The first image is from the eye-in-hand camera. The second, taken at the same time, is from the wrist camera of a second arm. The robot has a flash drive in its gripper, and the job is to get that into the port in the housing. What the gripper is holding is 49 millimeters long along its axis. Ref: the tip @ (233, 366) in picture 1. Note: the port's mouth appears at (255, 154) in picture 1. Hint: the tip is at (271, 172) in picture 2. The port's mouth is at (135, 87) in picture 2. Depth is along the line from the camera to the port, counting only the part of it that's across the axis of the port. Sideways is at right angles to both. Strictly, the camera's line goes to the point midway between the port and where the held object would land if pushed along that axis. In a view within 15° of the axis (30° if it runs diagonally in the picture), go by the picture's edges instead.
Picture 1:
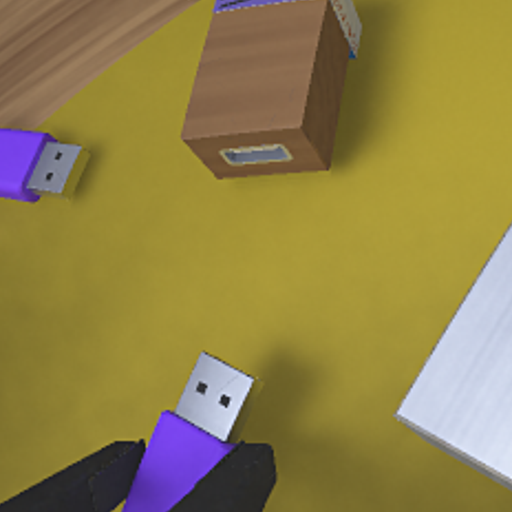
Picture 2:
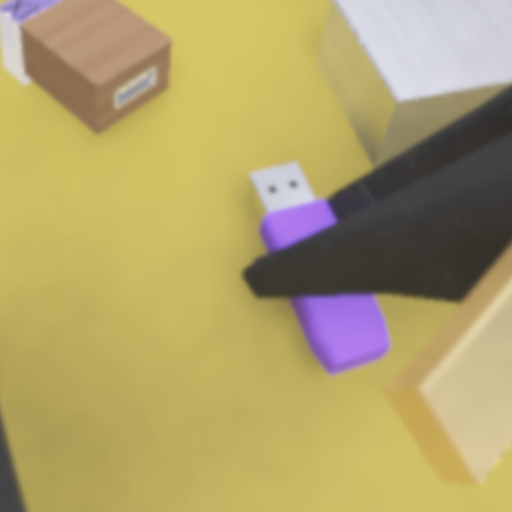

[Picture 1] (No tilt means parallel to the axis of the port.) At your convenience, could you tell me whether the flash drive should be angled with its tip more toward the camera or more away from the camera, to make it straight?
Away

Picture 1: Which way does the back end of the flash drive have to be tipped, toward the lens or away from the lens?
Toward the lens

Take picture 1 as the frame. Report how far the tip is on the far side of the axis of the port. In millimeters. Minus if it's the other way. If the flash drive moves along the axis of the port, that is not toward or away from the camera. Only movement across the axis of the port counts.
-3.6

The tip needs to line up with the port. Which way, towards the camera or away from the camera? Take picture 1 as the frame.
Away
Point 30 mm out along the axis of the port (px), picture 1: (231, 302)
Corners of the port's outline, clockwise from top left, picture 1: (222, 152), (280, 146), (289, 158), (232, 163)
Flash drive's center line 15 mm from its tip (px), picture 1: (197, 445)
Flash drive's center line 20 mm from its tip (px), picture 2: (306, 245)
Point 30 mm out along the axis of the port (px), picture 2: (222, 155)
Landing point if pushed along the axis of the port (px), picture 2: (144, 74)
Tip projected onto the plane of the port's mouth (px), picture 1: (265, 147)

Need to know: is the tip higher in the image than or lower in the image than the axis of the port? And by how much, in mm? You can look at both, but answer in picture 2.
3.9 mm higher
